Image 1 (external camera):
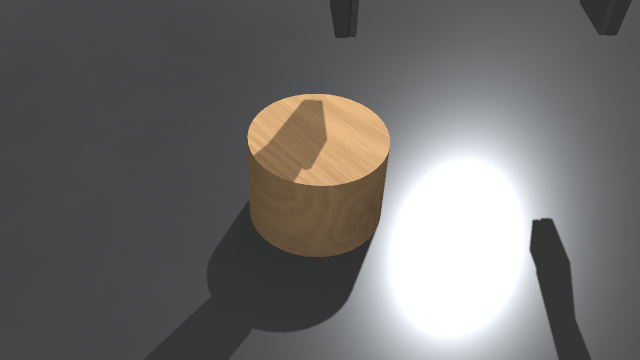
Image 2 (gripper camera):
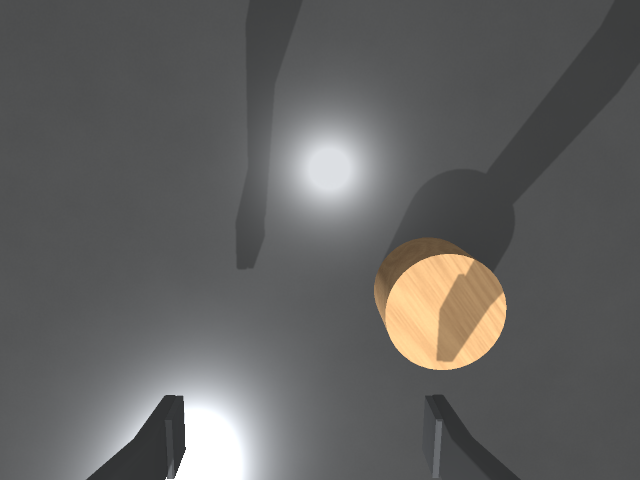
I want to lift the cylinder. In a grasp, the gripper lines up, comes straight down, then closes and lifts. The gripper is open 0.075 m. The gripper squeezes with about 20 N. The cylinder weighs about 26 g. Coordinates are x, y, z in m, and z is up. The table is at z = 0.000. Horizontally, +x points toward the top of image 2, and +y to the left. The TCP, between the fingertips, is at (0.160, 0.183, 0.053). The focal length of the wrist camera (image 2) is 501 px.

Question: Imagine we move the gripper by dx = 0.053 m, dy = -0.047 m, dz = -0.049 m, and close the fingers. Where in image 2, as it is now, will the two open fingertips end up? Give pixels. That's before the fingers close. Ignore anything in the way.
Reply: (329, 228) and (518, 229)

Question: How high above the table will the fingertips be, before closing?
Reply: 0.003 m

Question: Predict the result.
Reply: It slips out as the fingers close.
